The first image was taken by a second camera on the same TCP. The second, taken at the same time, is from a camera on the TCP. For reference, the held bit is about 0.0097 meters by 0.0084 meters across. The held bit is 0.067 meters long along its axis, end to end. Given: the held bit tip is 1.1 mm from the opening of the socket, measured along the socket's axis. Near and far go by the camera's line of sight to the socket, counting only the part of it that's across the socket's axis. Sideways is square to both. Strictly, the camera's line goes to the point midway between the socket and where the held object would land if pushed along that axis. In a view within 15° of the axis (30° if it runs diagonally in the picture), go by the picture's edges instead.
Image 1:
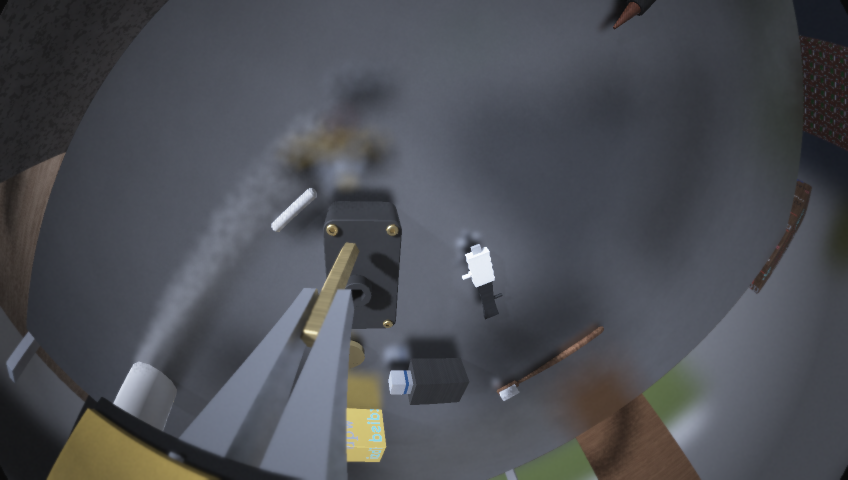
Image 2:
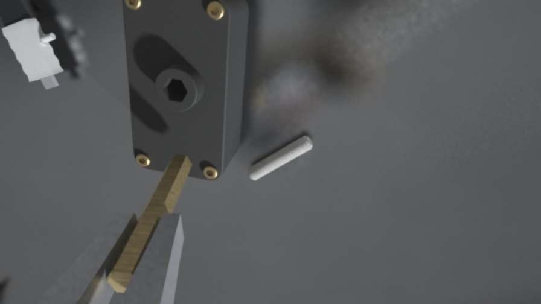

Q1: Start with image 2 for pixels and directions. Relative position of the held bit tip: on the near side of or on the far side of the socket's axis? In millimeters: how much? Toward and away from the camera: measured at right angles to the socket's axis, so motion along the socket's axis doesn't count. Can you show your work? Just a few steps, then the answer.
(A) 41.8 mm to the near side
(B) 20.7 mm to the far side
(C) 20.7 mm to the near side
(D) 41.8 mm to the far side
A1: Image 2: tip at x=181, y=162, socket at x=175, y=90
Image 1: tip at x=350, y=249, socket at x=356, y=295
Let g be the gap along the axis, d the offset away from image 2's camera, and s the offset downward in image 2
s ≈ 23.6 mm
In image 2 it looks 14.9 mm out along the axis: 0.49 g + 0.86 d - 0.14 s = 14.9
In image 1 it looks -24.0 mm out along the axis: 0.61 g - 0.58 d - 0.53 s = -24.0
Solving: g = 0.8 mm, d = 20.7 mm
Answer: B
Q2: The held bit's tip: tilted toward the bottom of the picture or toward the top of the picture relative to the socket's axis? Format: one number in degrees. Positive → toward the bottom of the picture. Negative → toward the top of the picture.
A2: -8
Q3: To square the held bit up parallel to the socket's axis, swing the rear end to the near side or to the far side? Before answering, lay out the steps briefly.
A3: Tip at x=181, y=162
50 mm back along its center line: x=144, y=240
If it were straight, that would be at x=114, y=234
The difference has a component of 14.8 px to the near side
At about 2.43 px/mm, that's 14.8 / 2.43 = 6.1 mm
Its rear end leans asin(6.1 / 50) = 7° that way, so its tip points to the far side
Answer: far side
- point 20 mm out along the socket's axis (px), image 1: x=356, y=318
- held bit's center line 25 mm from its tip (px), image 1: x=339, y=275
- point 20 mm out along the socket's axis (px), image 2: x=150, y=105
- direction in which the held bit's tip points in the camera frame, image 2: [0.00, -0.44, 0.90]
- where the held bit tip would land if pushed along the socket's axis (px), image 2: x=182, y=161
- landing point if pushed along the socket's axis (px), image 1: x=350, y=248
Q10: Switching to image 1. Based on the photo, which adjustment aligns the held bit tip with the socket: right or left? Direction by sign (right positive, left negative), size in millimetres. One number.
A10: 4.1
